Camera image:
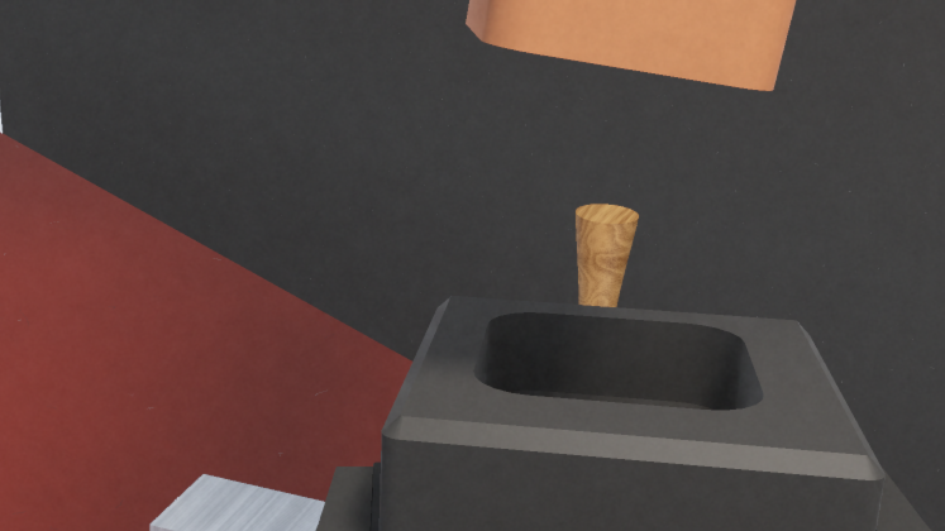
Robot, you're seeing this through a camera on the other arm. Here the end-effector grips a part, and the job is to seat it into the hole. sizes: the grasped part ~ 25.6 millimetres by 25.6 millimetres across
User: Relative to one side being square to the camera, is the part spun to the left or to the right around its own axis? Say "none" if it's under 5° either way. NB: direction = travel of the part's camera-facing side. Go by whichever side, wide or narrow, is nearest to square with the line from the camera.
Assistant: Right
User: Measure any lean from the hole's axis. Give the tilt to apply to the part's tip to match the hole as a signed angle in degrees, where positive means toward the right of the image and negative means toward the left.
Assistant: +7°
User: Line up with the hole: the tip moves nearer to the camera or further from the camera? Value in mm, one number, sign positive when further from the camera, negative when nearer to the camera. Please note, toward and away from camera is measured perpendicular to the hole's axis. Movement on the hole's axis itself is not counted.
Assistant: 11
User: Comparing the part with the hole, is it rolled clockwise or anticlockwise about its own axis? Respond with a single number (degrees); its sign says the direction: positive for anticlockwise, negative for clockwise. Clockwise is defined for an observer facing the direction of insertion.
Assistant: 10
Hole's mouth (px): (615, 355)
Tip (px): (609, 53)
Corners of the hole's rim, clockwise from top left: (492, 309), (739, 327), (771, 415), (467, 390)
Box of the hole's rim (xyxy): [467, 309, 771, 415]
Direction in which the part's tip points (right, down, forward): [-0.16, 0.93, 0.32]
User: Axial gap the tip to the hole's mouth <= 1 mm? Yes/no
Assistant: No
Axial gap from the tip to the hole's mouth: 33 mm
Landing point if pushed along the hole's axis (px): (582, 387)
